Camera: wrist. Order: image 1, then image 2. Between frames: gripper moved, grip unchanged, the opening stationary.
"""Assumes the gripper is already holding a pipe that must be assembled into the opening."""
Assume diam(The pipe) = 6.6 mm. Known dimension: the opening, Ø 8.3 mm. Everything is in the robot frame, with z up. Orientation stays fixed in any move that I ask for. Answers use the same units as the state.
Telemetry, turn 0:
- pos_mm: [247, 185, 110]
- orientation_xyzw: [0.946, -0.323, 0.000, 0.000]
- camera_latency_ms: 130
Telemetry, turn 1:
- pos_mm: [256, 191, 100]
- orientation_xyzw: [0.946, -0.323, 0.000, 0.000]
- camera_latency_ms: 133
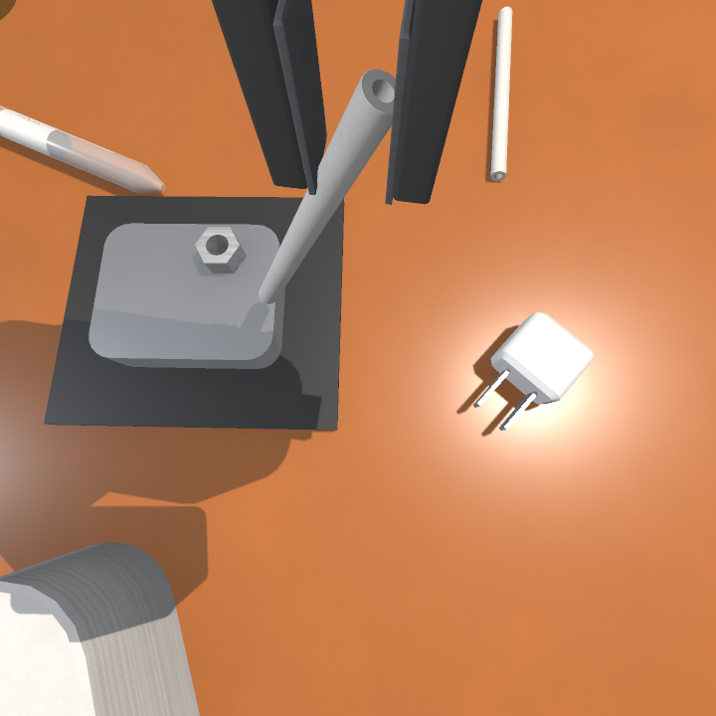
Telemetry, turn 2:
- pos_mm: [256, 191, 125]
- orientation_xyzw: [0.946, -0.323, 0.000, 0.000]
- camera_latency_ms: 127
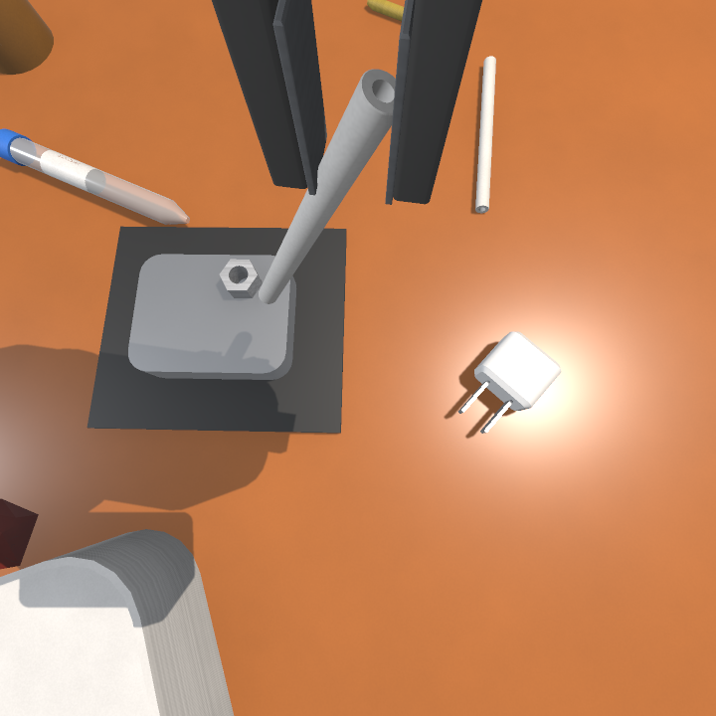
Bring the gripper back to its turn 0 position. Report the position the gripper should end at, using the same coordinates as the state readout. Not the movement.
[247, 185, 110]
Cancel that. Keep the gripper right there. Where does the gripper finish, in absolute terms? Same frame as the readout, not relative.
[256, 191, 125]
